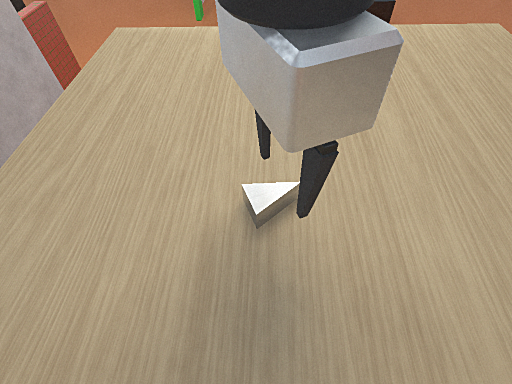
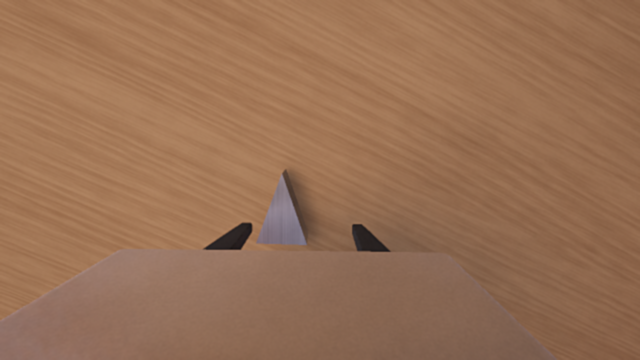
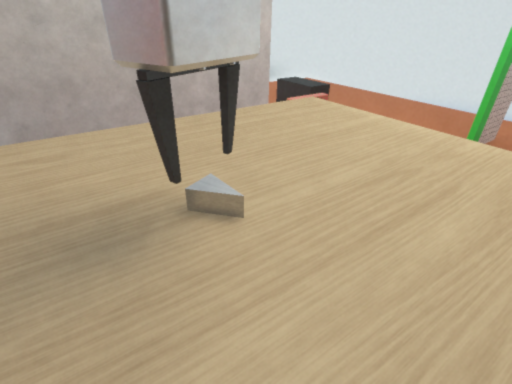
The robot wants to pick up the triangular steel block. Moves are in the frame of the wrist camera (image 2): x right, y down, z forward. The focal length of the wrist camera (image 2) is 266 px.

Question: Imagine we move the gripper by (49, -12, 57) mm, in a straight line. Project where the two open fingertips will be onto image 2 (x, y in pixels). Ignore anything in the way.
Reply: (328, 200) and (402, 201)

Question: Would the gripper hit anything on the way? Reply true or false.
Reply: true
